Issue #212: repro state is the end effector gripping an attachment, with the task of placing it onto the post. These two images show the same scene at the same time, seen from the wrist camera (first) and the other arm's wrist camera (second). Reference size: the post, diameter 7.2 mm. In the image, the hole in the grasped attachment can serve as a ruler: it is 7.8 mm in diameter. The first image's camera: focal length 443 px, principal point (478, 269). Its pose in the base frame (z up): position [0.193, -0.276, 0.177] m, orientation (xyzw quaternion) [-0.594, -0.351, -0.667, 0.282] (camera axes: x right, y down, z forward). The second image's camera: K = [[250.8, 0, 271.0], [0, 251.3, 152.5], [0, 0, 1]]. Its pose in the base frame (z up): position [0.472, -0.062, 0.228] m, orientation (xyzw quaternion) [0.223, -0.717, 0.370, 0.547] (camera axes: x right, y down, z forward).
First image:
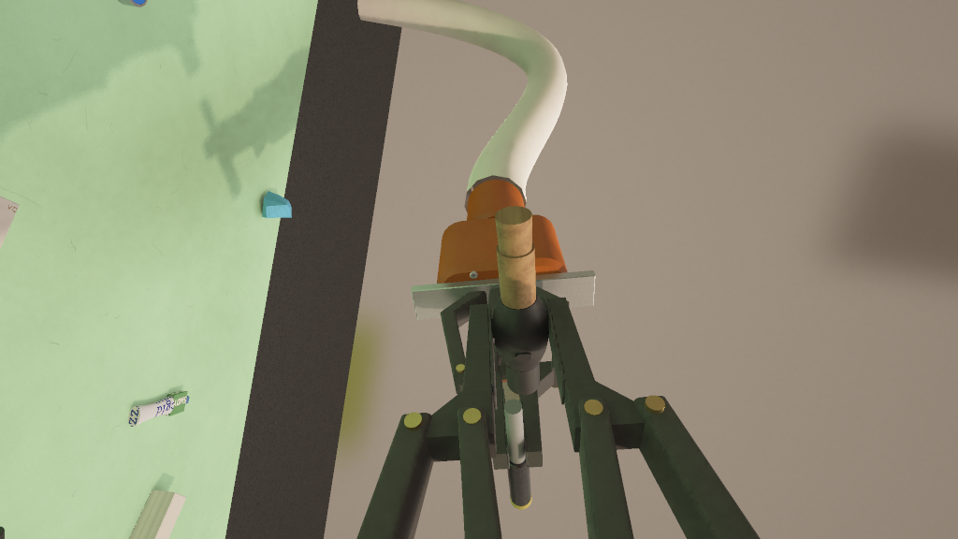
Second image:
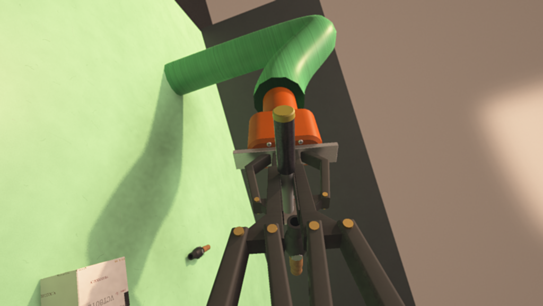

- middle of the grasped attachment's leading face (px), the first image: (523, 382)
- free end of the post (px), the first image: (513, 406)
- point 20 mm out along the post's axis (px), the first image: (510, 373)
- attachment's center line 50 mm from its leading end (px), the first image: (517, 275)
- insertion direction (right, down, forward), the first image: [0.10, 0.80, 0.59]
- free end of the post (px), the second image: (288, 209)
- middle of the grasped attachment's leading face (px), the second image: (295, 221)
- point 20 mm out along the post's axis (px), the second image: (289, 227)
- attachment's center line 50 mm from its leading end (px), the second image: (296, 257)
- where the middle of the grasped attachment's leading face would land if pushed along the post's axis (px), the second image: (295, 206)
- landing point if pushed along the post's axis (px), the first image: (525, 409)
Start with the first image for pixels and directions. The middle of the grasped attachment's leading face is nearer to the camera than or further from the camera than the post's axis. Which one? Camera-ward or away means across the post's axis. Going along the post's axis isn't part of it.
nearer
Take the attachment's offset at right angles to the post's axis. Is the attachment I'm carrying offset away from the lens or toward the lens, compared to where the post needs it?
It's offset toward the lens.
